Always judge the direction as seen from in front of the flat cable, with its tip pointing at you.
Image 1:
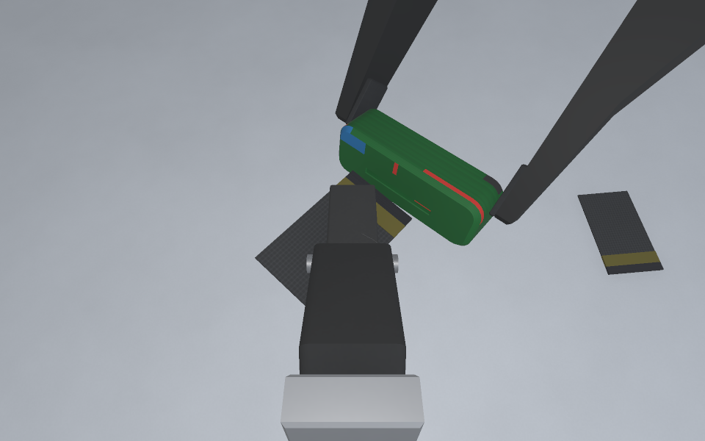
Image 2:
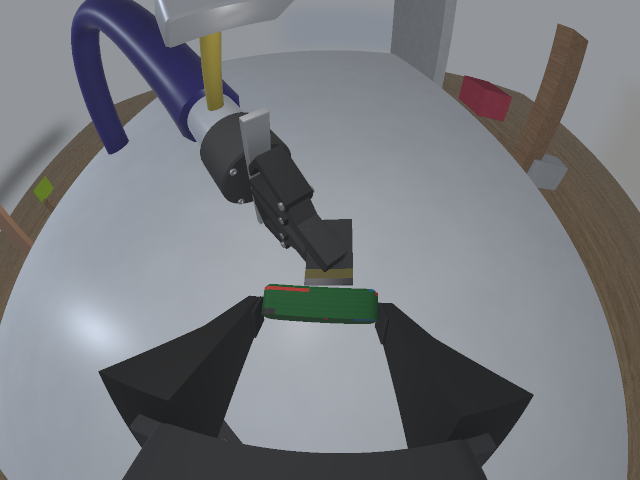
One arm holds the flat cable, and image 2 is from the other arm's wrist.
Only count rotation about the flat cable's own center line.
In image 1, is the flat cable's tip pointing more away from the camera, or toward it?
away
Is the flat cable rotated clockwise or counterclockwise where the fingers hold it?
counterclockwise
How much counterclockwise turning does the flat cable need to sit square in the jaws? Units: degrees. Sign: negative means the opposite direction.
-14
